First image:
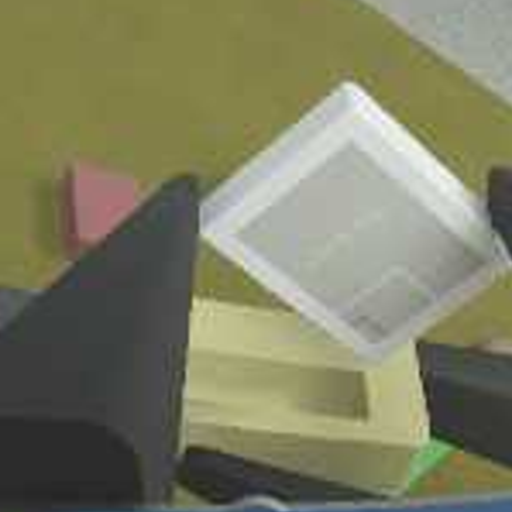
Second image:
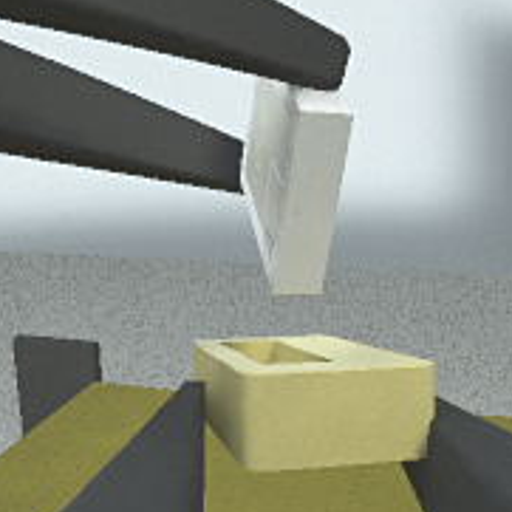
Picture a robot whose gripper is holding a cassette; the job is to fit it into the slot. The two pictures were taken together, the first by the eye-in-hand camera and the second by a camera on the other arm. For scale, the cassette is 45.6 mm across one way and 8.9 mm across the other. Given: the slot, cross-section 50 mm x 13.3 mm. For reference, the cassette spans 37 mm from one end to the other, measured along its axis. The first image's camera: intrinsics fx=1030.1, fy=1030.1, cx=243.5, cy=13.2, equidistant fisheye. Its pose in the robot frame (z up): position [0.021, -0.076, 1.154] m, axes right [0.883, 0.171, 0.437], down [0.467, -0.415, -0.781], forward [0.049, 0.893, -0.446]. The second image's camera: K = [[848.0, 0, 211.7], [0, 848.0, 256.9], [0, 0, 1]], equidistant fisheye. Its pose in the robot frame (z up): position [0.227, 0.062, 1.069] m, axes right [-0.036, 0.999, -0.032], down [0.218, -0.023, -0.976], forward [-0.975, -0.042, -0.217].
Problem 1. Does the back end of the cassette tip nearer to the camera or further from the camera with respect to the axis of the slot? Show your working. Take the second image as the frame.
If it were straight, the cassette would be seen about 92° from end-on
It's seen about 61° from end-on
Its back end leans 92 - 61 = 31° nearer to the camera, so its leading end points further from the camera
So: nearer

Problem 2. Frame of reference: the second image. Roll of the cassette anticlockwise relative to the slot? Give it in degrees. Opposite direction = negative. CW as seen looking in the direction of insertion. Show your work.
Across its leading end, its midline runs from (258, 234) to (291, 235)
Matched to the slot, that would run from (259, 234) to (291, 235)
So it's rolled about 1° clockwise
So: -1

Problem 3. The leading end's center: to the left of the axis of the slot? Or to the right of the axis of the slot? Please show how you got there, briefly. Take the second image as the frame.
Leading end at (275, 235), slot at (269, 350)
Gap along the axis ≈ 23.4 mm
Pushed straight in, it lands at (277, 351)
Its miss has a component of 8.8 px to the right
Scale that way ≈ 4.94 px/mm
Offset = 8.8 / 4.94 = 1.8 mm
So: right

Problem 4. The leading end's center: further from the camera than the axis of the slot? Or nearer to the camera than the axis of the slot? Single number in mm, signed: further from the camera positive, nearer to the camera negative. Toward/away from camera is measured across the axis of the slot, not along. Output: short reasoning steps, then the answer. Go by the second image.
The second image: leading end at (275, 235), slot at (269, 350)
The first image: leading end at (285, 292), slot at (244, 380)
Let g be the gap along the axis, d the offset away from the second image's camera, and s the offset to the right in the second image
s ≈ 1.8 mm
In the second image it looks 23.1 mm out along the axis: 1.0 g + 0.09 d = 23.1
In the first image it looks 2.1 mm across the axis (right is positive): -1.0 d - 0.03 s = 2.1
Solving: g = 23.3 mm, d = -2.2 mm
So: -2.2

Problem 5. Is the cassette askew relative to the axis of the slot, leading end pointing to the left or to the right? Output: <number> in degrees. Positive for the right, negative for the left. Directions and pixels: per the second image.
-9
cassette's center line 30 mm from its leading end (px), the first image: (411, 195)
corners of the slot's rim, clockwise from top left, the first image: (119, 336), (364, 371), (370, 420), (113, 385)
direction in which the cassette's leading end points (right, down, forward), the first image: [-0.71, 0.64, 0.28]
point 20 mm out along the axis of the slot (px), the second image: (266, 252)
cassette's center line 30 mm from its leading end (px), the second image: (296, 94)
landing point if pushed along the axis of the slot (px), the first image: (256, 377)

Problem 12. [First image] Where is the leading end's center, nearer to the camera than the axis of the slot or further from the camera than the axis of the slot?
further

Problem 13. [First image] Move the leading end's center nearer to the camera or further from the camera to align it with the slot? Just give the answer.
nearer
